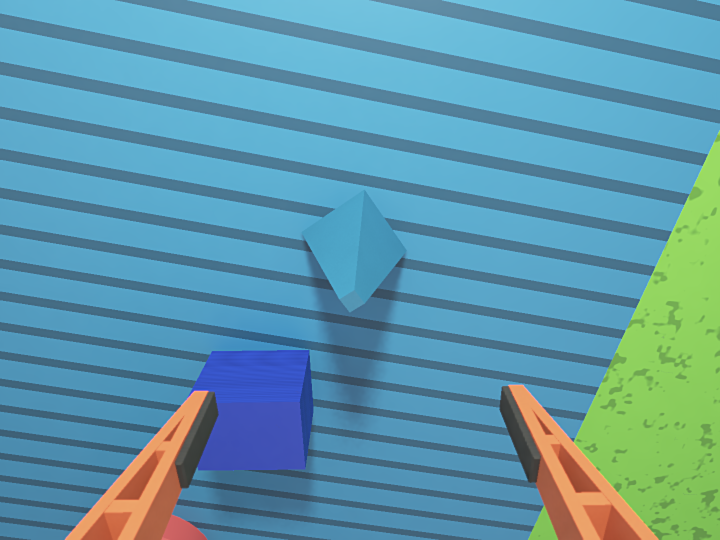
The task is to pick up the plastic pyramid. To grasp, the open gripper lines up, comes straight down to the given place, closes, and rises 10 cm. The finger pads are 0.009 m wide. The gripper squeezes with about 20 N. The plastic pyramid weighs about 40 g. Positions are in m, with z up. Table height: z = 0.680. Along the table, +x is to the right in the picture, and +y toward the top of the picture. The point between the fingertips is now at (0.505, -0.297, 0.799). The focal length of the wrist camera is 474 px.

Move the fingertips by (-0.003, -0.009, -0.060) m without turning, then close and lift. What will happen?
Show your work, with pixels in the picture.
Open fingertips: (253, 327) and (452, 323)
Their height above the table: 0.059 m
Way in: clear.
Between the pads: nothing. They close 0.005 m to the side of it.
Answer: The fingers miss it, and close on air.
